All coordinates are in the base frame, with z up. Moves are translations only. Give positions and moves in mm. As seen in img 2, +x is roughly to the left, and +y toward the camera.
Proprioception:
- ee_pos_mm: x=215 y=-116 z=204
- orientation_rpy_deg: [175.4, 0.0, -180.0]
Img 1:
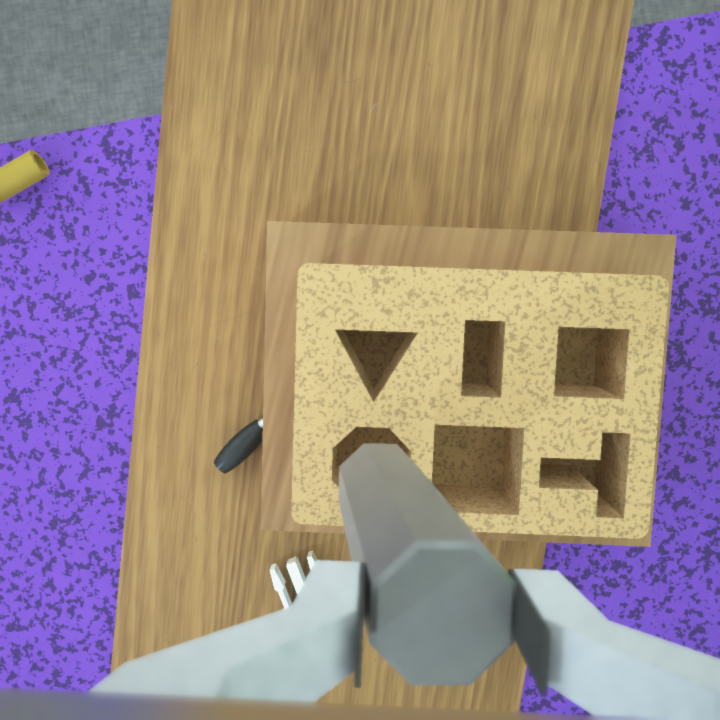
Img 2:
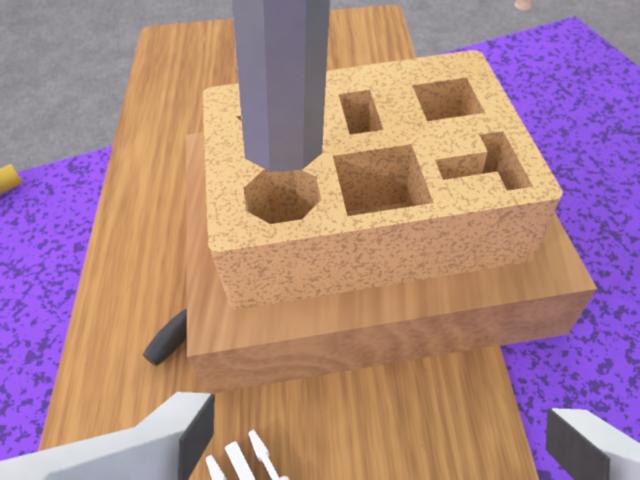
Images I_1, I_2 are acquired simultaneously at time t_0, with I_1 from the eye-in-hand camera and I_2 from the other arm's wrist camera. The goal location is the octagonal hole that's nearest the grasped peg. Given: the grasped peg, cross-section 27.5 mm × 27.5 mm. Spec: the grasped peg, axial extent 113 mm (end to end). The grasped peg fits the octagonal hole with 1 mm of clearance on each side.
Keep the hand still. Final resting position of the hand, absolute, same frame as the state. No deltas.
x=215 y=-116 z=204

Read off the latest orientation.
[175.4, 0.0, -180.0]

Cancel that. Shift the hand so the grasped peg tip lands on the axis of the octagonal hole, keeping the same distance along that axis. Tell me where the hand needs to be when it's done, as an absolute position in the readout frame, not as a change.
x=218 y=-116 z=204
